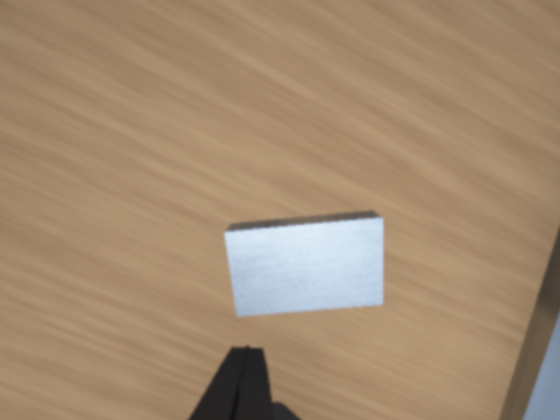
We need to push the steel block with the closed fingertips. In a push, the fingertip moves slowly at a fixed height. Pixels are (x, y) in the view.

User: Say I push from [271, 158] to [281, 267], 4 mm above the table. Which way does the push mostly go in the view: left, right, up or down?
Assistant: down

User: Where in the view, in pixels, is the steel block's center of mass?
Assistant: [304, 262]

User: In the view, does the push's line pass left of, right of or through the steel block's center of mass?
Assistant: Left of it

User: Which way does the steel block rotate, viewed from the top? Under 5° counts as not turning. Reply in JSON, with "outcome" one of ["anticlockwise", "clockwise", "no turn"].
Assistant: {"outcome": "anticlockwise"}
